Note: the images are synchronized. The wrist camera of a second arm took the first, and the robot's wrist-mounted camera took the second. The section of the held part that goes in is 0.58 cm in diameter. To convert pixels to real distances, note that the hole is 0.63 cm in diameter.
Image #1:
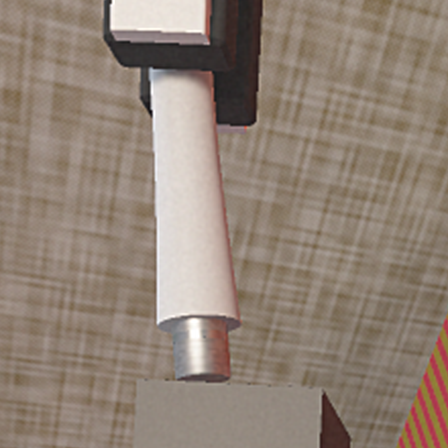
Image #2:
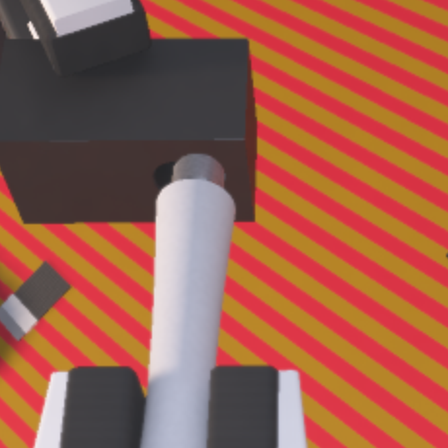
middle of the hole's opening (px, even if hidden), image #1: (262, 422)
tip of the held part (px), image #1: (203, 379)
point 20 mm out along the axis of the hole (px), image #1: (272, 226)
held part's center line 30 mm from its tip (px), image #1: (182, 96)
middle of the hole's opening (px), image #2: (180, 180)
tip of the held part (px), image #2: (199, 172)
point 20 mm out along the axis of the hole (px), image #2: (170, 319)
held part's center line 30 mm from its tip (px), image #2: (181, 384)
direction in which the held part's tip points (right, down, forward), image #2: [-0.02, -0.84, 0.54]
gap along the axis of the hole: 4.6 mm
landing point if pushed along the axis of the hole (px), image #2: (201, 140)
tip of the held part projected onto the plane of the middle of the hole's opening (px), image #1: (201, 423)
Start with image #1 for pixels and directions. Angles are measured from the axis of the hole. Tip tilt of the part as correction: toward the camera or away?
As correction, the tip should be tilted 1.6° away from the camera.
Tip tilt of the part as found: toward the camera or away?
As found, the tip is tilted 1.6° toward the camera.
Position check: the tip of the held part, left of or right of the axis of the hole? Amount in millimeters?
left, 6.2 mm
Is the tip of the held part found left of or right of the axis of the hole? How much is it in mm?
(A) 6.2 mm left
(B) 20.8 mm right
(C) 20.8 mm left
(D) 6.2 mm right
A
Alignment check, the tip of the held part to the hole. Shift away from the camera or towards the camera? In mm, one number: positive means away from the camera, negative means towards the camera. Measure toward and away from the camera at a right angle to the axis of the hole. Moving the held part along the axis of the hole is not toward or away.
-4.6
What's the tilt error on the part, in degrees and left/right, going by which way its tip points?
7.2° right
